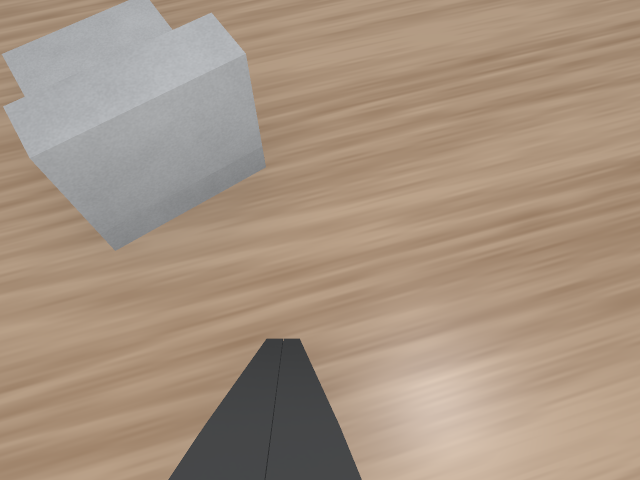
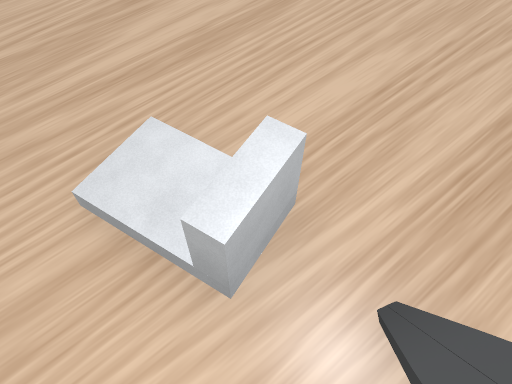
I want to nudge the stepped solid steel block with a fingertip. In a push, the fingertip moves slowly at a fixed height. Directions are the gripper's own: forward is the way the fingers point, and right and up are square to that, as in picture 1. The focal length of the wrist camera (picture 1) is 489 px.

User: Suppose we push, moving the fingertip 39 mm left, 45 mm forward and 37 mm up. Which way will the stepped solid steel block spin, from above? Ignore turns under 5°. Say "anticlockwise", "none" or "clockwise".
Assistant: none

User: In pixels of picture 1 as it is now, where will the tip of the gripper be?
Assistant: (169, 168)

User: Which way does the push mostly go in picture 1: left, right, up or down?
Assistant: up

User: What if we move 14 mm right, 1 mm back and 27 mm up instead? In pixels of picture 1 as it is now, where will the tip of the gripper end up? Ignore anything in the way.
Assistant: (335, 260)
